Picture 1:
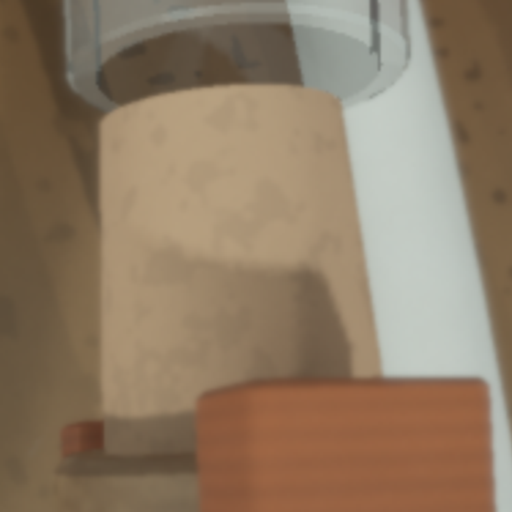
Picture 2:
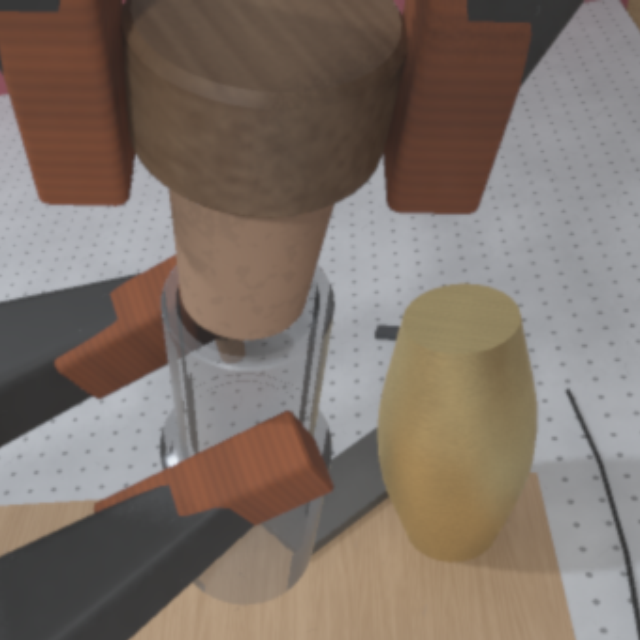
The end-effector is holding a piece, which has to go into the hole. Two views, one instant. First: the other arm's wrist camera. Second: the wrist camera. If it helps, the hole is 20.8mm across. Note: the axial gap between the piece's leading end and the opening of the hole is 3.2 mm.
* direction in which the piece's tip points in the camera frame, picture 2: [-0.06, 0.50, 0.86]
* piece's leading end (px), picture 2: [243, 292]
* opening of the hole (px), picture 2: [247, 298]
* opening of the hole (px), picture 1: [238, 78]
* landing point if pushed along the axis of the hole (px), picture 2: [243, 307]
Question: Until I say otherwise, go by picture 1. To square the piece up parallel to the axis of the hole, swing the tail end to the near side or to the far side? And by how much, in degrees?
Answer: near side, 4 deg
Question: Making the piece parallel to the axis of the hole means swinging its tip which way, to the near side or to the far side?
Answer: far side
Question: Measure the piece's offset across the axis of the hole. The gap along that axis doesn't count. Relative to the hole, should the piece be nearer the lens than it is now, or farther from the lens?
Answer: Farther
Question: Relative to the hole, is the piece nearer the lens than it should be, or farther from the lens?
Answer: Nearer
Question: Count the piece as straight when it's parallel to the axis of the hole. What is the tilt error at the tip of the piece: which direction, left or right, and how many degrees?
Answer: Left, 2°
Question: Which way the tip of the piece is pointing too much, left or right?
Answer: It points too much to the left.
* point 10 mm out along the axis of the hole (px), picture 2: [248, 246]
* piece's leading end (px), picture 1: [220, 118]
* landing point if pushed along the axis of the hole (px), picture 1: [219, 74]
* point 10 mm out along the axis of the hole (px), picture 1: [243, 213]
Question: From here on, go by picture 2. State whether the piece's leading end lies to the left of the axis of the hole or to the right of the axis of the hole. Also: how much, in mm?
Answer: left, 0.6 mm
